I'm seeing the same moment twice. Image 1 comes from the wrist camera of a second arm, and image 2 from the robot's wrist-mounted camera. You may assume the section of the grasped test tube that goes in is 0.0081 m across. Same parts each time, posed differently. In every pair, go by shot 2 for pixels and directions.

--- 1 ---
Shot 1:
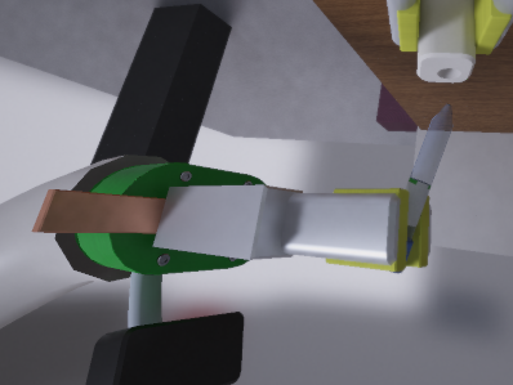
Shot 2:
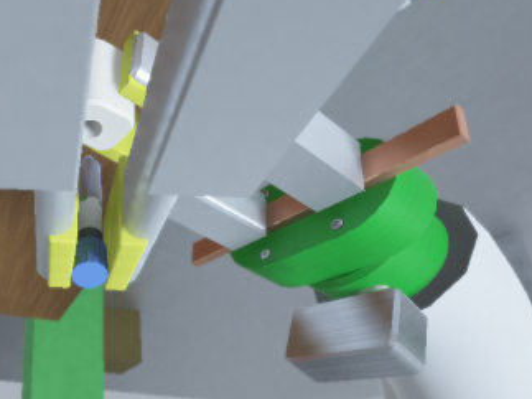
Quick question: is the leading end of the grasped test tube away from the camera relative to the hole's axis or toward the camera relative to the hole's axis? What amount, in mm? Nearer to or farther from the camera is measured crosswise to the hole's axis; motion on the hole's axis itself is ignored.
0 mm
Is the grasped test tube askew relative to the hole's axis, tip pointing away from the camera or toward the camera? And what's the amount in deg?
away, 22 degrees
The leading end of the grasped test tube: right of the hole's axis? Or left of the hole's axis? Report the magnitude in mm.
0 mm
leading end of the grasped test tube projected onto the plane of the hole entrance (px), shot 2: (89, 129)

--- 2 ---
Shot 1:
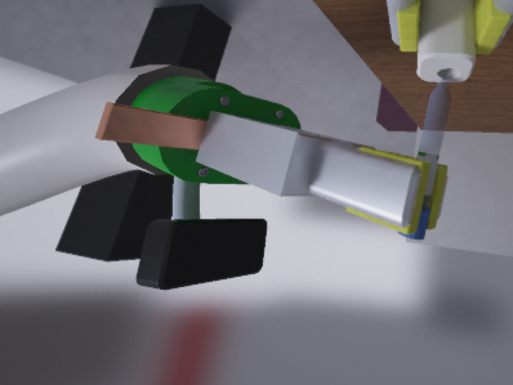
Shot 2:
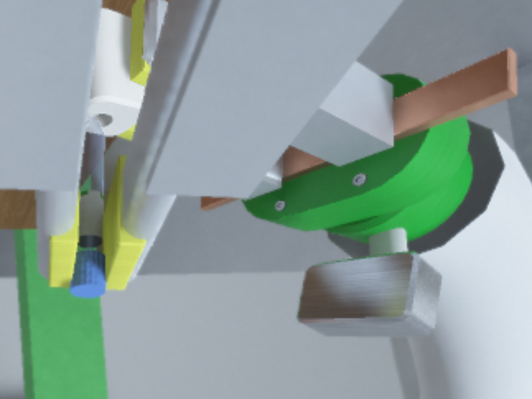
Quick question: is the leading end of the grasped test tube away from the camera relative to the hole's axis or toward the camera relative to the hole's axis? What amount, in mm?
toward, 3 mm
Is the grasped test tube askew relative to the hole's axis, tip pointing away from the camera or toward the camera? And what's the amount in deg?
away, 16 degrees
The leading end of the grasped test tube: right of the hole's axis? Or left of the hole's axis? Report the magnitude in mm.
left, 2 mm
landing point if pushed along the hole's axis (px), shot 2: (91, 117)
